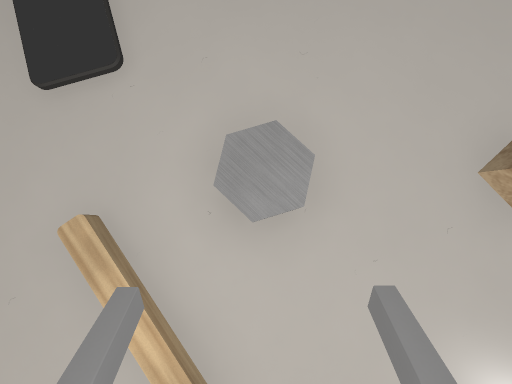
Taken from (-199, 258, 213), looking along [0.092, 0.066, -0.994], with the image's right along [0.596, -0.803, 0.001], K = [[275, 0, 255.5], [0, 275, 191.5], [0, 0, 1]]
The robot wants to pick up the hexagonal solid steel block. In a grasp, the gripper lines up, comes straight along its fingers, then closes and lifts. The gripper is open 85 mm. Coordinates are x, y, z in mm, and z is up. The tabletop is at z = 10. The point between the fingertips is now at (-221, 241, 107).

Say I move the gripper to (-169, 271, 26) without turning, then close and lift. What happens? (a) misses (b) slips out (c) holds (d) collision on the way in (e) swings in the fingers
c
